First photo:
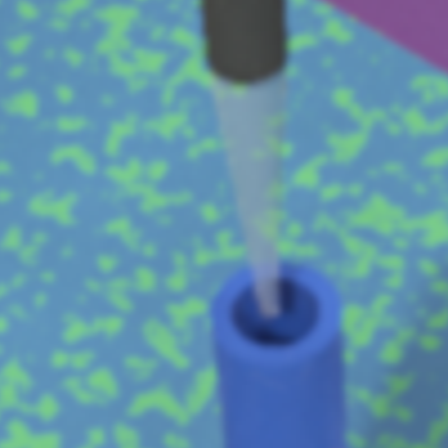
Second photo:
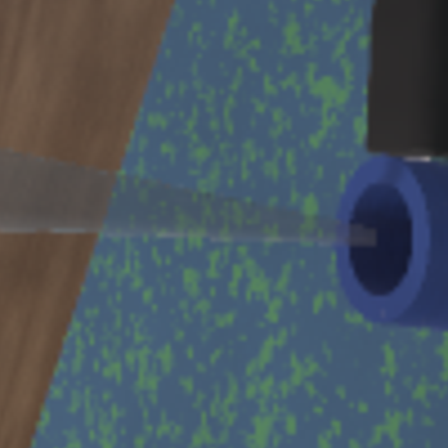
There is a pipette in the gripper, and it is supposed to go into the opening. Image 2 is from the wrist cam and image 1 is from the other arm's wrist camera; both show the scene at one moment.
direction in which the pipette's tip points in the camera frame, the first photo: [0.05, 0.55, 0.83]
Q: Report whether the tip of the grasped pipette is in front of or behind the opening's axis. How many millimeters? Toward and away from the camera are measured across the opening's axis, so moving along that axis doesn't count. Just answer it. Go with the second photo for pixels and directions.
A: behind, 0.8 mm
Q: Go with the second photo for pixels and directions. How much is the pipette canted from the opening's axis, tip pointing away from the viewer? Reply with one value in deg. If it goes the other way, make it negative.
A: 0
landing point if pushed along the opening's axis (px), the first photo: [268, 311]
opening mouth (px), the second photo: [379, 238]
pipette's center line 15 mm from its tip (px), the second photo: [197, 214]
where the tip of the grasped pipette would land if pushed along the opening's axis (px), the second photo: [374, 236]
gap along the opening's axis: 0.2 mm
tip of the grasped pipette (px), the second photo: [372, 236]
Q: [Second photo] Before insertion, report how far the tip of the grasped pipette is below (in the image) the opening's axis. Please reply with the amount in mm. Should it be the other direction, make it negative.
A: -0.1
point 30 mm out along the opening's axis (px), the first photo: [259, 106]
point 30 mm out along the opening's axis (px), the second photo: [24, 192]
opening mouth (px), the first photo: [275, 312]
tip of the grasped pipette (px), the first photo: [268, 310]
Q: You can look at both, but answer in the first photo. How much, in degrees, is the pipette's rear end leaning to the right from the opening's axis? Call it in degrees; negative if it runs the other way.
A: 0
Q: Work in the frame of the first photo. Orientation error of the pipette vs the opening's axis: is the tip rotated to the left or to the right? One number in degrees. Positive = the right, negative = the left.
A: 0
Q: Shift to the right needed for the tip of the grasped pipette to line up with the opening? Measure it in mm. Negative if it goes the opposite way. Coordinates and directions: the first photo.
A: 0.8
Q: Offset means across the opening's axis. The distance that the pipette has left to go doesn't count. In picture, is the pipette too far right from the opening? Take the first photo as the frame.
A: No
